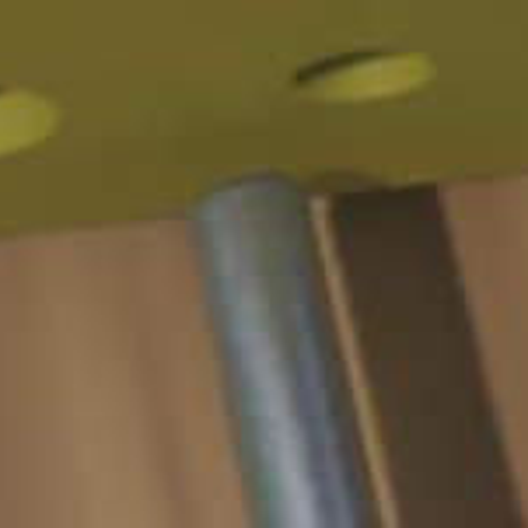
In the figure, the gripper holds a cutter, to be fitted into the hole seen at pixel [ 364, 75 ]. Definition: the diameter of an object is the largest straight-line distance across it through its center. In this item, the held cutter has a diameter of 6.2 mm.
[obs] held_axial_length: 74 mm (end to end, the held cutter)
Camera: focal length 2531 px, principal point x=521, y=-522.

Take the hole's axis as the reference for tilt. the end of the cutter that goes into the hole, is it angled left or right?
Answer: left

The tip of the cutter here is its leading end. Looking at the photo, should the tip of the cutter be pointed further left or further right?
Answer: It should be pointed further right.

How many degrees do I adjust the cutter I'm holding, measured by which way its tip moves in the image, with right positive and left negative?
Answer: 8.3°

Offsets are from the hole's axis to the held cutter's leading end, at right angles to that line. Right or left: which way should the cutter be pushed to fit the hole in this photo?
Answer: It should be pushed to the right.

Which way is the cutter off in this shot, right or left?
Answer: It's off to the left.

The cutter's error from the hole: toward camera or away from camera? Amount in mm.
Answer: Away from camera, 7 mm.

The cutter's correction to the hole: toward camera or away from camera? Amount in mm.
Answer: Toward camera, 7 mm.
